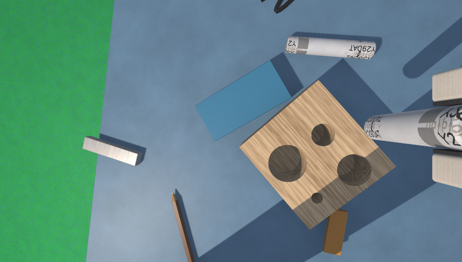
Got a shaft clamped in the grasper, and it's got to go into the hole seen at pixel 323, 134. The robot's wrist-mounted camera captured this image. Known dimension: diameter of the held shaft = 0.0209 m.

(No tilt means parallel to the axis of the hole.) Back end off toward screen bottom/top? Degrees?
Toward screen top, 2°
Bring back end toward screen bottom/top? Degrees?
Toward screen bottom, 2°
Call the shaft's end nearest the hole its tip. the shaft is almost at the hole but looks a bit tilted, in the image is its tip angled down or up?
its tip is angled down.
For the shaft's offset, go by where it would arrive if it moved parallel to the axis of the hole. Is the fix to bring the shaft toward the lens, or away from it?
Toward the lens, 29 mm.
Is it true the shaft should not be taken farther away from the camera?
Yes
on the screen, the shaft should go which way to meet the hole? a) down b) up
a
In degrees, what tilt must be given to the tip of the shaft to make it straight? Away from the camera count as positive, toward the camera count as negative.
-5°
